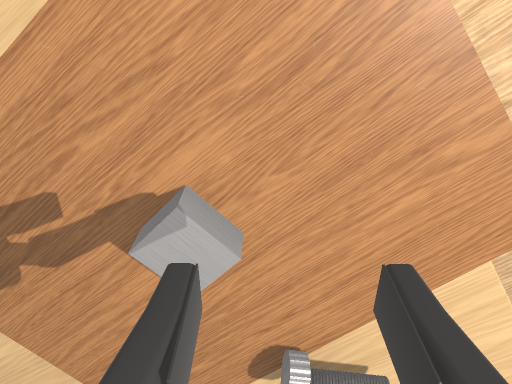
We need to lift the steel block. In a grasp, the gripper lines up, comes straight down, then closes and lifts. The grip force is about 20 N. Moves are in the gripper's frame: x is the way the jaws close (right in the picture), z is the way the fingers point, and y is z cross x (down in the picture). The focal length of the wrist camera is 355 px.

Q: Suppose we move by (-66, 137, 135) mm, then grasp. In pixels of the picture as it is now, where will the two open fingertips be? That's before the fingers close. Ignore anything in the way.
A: (159, 298) and (230, 298)

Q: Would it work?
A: No
